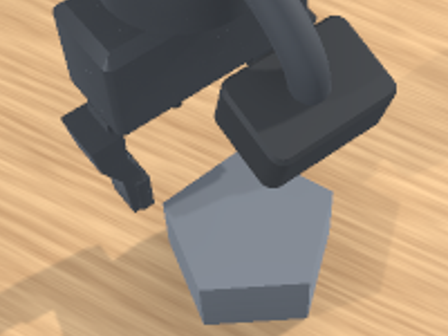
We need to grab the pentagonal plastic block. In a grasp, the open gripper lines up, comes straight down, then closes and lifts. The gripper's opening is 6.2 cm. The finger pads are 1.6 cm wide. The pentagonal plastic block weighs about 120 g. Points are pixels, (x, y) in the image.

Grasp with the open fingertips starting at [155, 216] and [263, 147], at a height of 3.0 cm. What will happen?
It's held firmly, and lifts cleanly.
